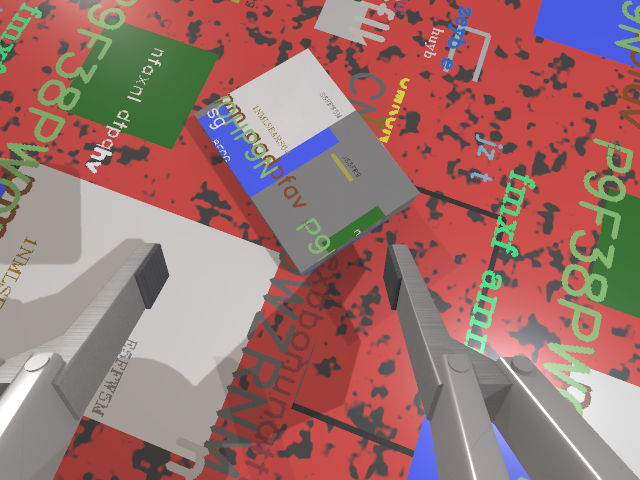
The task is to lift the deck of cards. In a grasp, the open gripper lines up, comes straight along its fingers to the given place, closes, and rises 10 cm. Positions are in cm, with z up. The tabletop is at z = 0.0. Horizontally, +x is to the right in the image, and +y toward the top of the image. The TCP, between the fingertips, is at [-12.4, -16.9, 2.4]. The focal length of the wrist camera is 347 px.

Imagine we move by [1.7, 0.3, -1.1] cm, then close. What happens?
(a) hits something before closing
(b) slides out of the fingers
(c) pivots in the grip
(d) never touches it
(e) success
b

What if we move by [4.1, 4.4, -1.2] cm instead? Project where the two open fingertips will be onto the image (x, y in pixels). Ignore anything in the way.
[280, 165] and [468, 167]

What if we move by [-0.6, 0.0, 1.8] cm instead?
[124, 250] and [379, 252]

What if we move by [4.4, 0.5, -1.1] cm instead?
[284, 252] and [483, 254]
